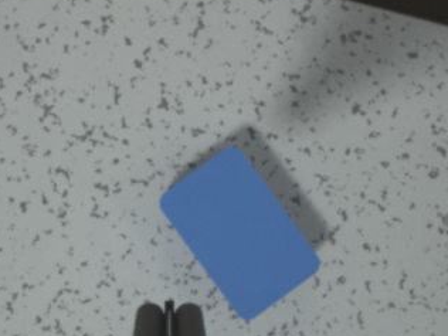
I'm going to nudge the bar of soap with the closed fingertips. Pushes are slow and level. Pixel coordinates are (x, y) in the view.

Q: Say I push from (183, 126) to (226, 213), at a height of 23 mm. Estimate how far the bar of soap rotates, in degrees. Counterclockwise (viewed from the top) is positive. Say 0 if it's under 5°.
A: 0
